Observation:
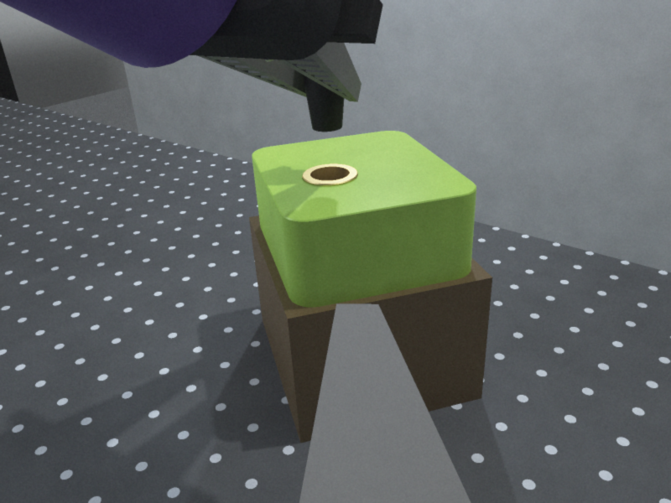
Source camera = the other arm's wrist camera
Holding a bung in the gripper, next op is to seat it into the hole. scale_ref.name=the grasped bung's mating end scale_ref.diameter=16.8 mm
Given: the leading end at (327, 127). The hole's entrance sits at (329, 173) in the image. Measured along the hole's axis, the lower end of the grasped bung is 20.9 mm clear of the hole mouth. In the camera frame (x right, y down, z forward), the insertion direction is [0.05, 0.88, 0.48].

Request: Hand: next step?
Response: It's lined up and straight, so push it straight in.

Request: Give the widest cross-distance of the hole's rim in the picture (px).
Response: 39 px

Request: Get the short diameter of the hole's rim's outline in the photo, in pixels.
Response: 14 px

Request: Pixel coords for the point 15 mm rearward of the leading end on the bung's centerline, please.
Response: (325, 92)

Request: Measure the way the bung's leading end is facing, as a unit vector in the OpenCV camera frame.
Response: [0.05, 0.88, 0.48]

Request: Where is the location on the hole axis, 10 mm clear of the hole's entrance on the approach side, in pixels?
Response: (328, 151)

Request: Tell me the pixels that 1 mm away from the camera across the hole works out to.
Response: 0.8
